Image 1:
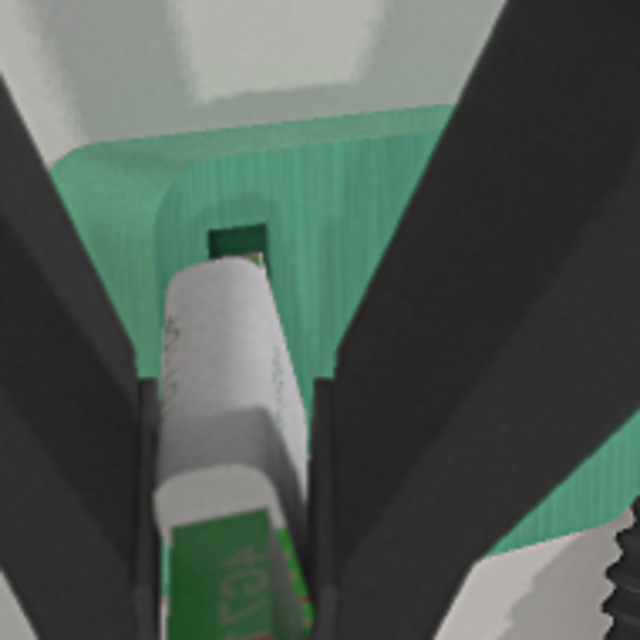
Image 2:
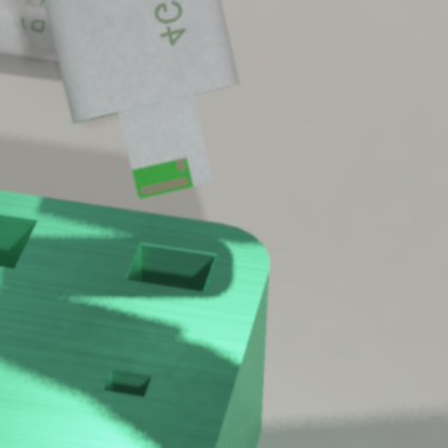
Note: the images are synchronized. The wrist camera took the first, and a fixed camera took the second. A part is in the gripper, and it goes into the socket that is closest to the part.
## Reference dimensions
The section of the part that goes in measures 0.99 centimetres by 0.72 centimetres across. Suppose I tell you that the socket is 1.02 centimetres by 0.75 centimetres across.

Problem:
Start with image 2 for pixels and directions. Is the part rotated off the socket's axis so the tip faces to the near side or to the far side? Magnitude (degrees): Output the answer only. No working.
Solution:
35 degrees to the near side

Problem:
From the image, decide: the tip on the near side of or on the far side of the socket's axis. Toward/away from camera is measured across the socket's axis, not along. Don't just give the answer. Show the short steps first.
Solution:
Image 2: tip at [176, 189], socket at [171, 266]
Image 1: tip at [238, 298], socket at [241, 275]
Let g be the gap along the axis, d the offset away from image 2's camera, and s the offset to the right in image 2
s ≈ 0.7 mm
In image 2 it looks 10.1 mm out along the axis: 0.76 g + 0.65 d = 10.1
In image 1 it looks 0.2 mm out along the axis: 0.52 g - 0.72 d - 0.46 s = 0.2
Solving: g = 8.6 mm, d = 5.5 mm
Answer: Far side

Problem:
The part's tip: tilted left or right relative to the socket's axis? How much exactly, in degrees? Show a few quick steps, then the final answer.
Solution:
Tip at [176, 189]
20 mm back along its center line: [141, 39]
If it were straight, that would be at [176, 59]
The difference has a component of 35.2 px left
At about 7.91 px/mm, that's 35.2 / 7.91 = 4.5 mm
Its back end leans asin(4.5 / 20) = 13° that way, so its tip points right
Answer: 13 degrees right

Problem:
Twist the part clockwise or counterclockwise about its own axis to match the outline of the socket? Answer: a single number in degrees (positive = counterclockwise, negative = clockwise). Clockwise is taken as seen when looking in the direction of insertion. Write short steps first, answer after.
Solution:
Across its tip, its midline runs from [141, 197] to [211, 181]
Matched to the socket, that would run from [143, 196] to [209, 182]
So it's rolled about 17° counterclockwise
Answer: -17

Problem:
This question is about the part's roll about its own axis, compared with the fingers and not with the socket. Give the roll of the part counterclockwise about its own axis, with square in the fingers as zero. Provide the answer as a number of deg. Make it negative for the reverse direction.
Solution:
15

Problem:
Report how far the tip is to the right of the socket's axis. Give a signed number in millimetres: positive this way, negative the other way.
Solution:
0.7

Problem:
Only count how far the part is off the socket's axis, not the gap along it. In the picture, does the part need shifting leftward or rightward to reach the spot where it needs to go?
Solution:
It needs shifting leftward.
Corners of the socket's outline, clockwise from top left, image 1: [208, 232], [267, 223], [272, 317], [214, 327]
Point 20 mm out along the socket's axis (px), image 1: [343, 299]
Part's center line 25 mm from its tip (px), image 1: [238, 441]
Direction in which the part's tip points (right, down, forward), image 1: [0.00, -0.69, 0.73]
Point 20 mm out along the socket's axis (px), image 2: [170, 143]
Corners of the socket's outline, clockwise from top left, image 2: [141, 243], [215, 254], [202, 290], [126, 278]
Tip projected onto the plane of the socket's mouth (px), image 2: [176, 240]
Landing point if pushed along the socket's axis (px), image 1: [197, 288]

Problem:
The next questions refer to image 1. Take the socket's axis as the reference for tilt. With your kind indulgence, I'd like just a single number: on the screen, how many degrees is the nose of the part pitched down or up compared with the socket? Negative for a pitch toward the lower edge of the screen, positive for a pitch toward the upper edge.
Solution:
+29°
